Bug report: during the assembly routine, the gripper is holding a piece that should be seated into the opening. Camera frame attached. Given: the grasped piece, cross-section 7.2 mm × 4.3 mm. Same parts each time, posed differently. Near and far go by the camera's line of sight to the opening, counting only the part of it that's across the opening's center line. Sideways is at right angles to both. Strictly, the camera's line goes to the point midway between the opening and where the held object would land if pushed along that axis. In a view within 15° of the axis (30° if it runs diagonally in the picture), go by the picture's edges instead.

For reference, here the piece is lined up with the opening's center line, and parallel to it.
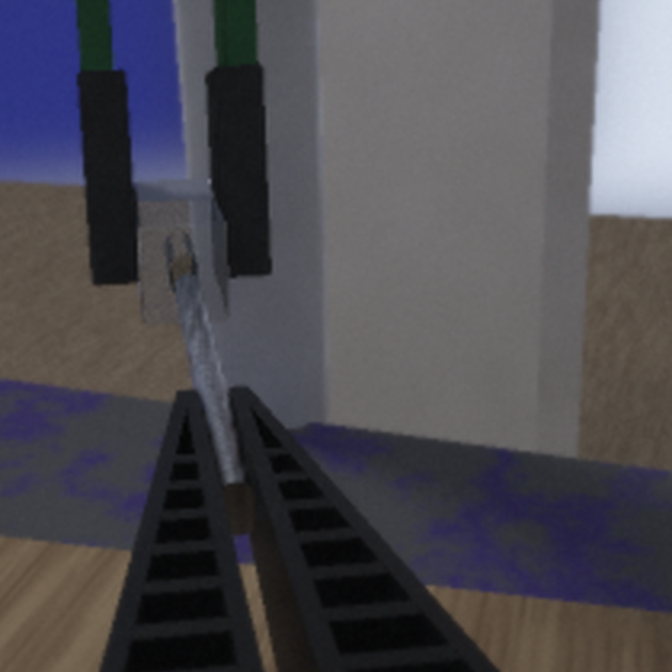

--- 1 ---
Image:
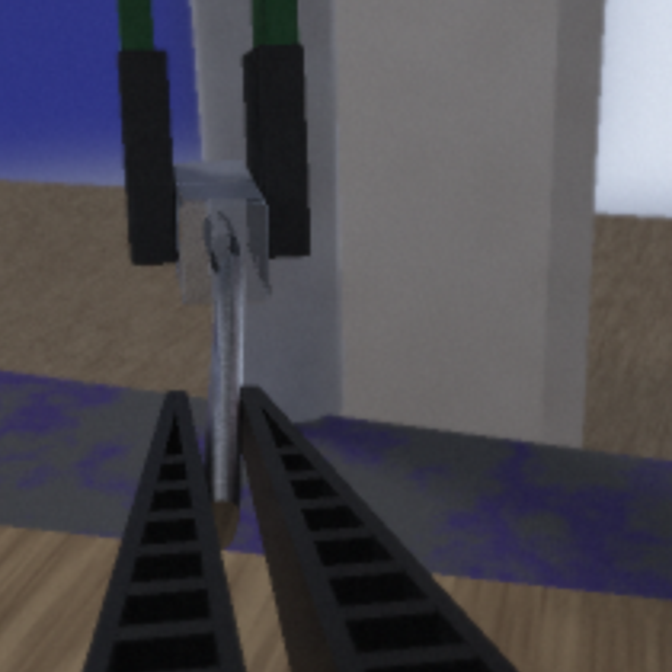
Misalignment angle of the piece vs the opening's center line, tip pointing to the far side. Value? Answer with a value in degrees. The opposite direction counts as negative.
-2

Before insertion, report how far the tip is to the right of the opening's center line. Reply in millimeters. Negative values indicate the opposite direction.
-0.1

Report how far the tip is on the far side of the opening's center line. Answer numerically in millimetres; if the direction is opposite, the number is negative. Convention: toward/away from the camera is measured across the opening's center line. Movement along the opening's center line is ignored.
0.1
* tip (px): (231, 273)
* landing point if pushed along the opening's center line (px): (224, 256)
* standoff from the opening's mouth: 10.6 mm

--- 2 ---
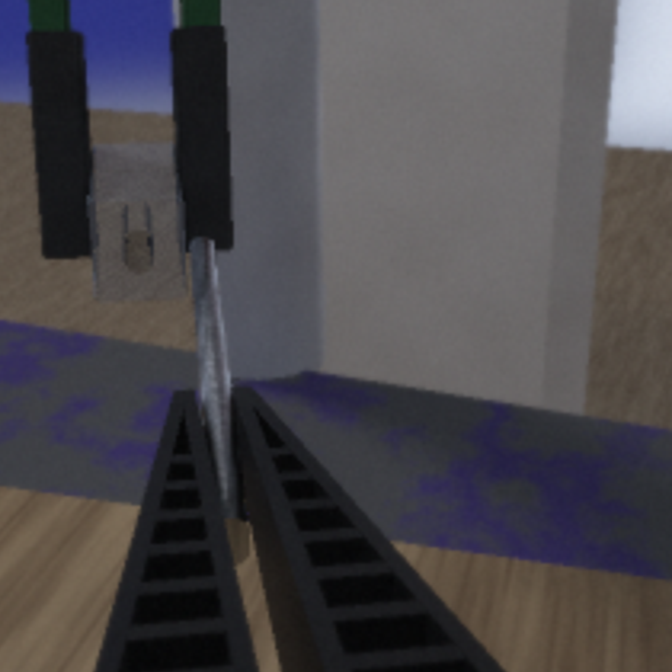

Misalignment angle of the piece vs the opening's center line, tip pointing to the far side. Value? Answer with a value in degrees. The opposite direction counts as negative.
-5

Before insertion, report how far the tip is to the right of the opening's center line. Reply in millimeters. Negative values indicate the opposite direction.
10.8

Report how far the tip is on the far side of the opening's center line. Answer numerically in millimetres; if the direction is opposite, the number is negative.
1.2
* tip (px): (202, 255)
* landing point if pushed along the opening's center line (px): (201, 251)
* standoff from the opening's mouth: 2.1 mm

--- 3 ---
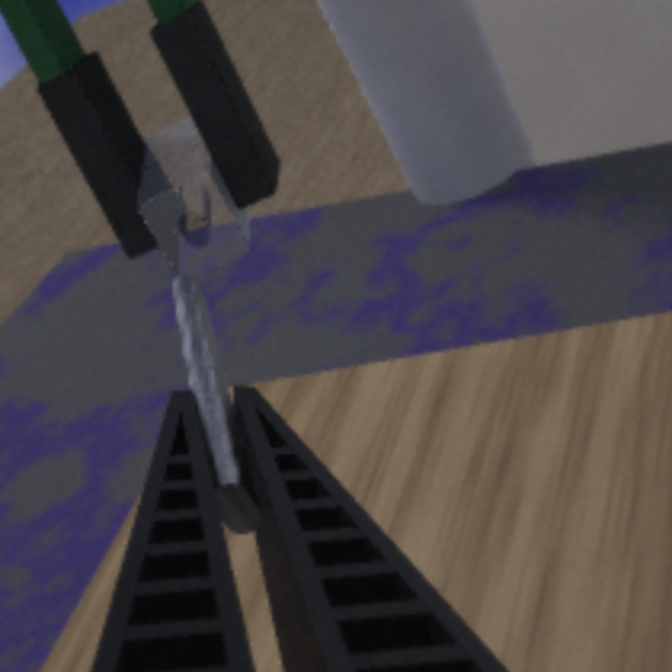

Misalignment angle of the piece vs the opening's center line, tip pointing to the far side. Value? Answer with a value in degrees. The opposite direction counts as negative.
11

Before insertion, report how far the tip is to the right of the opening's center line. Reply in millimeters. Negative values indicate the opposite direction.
-0.9

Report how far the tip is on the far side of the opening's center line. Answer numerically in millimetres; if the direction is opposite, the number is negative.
-2.9
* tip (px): (188, 293)
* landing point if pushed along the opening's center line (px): (190, 216)
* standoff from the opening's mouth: 30.3 mm

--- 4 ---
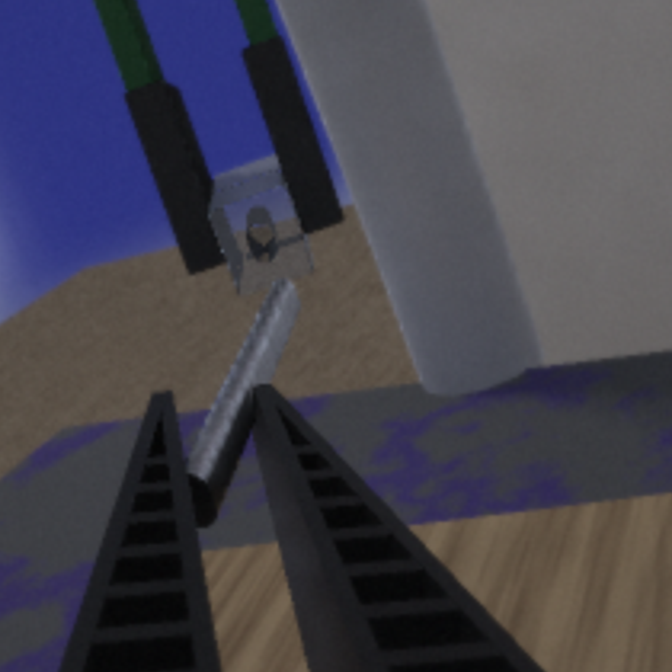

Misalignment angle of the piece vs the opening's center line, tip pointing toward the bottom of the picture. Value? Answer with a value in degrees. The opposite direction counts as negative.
-1

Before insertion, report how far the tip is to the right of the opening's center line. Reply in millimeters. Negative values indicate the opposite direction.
3.9

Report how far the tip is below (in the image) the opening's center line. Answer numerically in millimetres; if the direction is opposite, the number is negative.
2.1
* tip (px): (286, 297)
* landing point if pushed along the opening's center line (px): (281, 253)

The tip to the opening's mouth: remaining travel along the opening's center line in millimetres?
Hard to tell from nearly end-on: probably 24 to 48 mm. A side view would settle it.

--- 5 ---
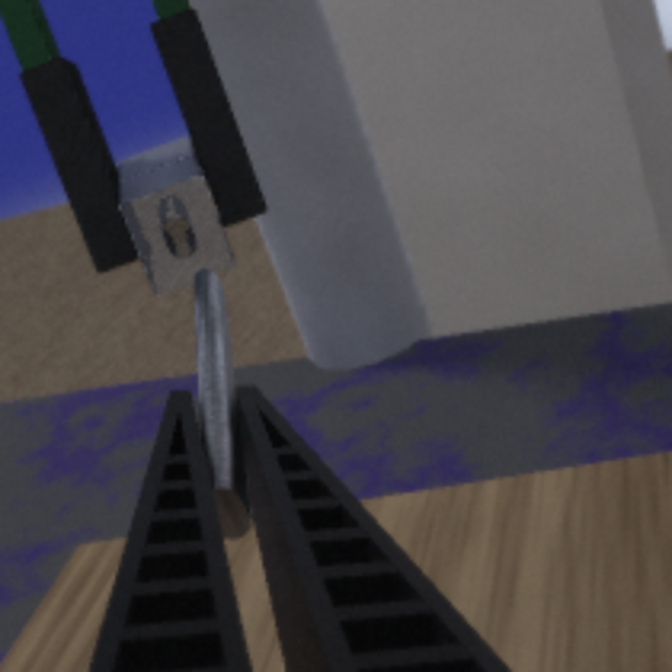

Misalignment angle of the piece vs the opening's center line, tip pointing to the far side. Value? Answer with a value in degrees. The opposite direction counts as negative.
0

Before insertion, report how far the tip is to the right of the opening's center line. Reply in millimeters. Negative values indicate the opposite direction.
2.9

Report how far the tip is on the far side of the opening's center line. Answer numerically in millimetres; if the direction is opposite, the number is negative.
6.9
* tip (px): (209, 287)
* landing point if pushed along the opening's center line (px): (204, 269)
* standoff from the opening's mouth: 10.6 mm

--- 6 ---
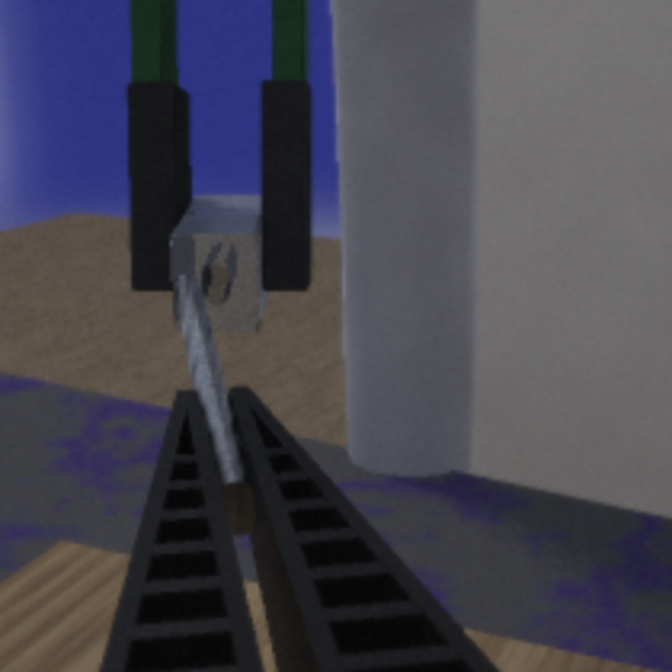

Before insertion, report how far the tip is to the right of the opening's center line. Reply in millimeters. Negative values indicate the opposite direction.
-3.9

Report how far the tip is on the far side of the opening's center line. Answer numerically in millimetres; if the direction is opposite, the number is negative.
-0.3
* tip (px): (188, 293)
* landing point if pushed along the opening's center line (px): (196, 275)
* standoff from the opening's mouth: 12.1 mm

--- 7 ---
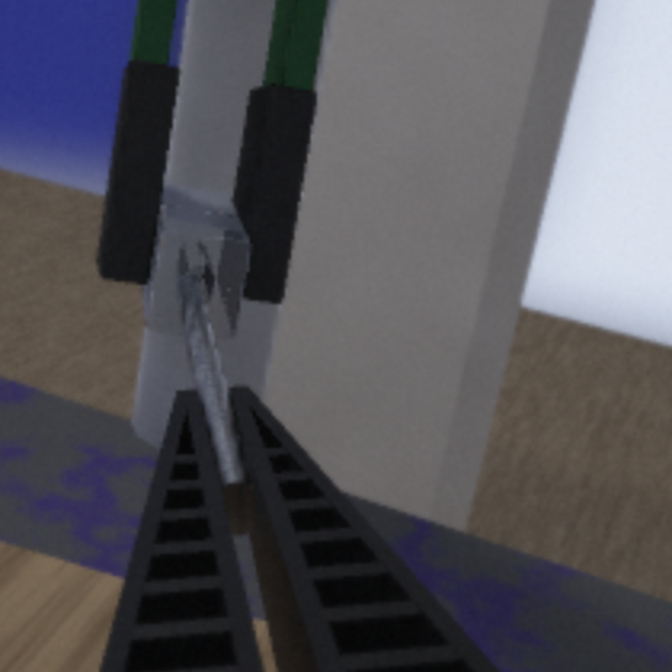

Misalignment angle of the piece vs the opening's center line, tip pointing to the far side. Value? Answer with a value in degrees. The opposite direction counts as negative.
0

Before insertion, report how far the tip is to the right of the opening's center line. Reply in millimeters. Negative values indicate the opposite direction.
-2.0
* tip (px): (188, 293)
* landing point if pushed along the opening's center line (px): (187, 288)
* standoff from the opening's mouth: 2.7 mm
